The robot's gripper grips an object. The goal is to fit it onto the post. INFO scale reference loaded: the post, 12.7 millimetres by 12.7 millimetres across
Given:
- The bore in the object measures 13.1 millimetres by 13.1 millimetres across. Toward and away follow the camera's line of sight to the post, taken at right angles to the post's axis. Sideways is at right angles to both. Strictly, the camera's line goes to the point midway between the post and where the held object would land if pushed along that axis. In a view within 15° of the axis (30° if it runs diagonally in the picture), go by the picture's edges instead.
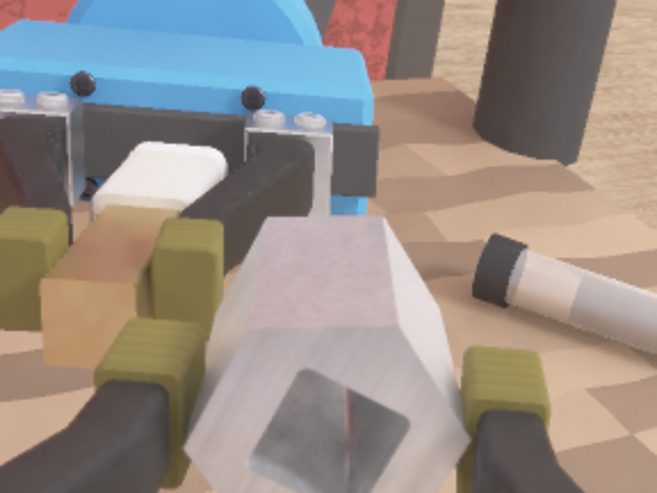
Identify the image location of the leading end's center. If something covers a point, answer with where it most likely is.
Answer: [329, 310]

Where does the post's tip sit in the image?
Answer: [89, 325]

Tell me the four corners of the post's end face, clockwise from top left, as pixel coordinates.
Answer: [39, 277], [135, 284], [137, 372], [43, 365]

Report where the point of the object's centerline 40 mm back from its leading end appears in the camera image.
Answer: [329, 430]

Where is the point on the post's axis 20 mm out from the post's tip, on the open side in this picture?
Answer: [53, 379]

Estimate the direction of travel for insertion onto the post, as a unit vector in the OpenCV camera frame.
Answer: [-0.07, -0.43, 0.90]

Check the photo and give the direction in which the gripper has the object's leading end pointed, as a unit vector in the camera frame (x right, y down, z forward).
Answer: [-0.12, -0.43, 0.89]

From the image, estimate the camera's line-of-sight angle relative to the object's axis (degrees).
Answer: 19°

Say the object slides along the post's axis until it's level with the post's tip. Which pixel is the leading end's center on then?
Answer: [330, 299]

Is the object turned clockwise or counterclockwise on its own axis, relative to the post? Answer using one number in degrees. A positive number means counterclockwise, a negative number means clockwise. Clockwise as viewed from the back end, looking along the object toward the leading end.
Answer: -25

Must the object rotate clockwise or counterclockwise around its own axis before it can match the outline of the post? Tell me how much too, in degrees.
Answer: counterclockwise, 25°

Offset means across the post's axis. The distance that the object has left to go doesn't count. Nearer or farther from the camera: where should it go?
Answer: farther

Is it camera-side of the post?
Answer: Yes.
